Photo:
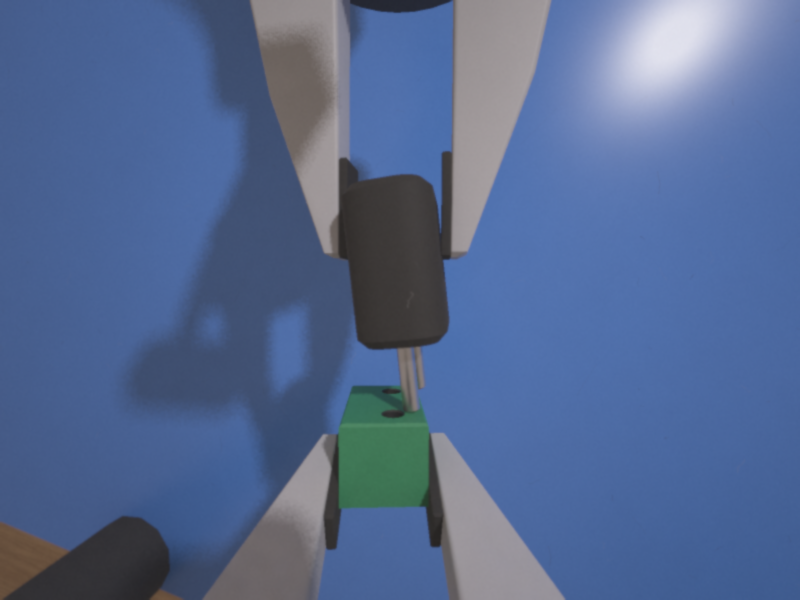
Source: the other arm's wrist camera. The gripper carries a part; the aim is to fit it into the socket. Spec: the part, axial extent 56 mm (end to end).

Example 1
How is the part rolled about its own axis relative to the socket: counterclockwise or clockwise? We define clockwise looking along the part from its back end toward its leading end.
clockwise
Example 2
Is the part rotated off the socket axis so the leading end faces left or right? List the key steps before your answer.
Leading end at (415, 397)
50 mm back along its center line: (396, 218)
If it were straight, that would be at (416, 217)
The difference has a component of 20.3 px left
At about 3.65 px/mm, that's 20.3 / 3.65 = 5.6 mm
Its back end leans asin(5.6 / 50) = 6° that way, so its leading end points right
Final answer: right
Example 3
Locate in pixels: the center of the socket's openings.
(392, 401)
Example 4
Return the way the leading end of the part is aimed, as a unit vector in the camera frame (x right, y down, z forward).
[0.11, 0.99, 0.04]
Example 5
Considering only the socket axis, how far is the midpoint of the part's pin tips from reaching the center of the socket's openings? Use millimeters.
0.5 mm
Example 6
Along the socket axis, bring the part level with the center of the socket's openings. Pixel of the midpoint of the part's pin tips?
(415, 399)
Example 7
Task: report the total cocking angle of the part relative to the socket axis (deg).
6
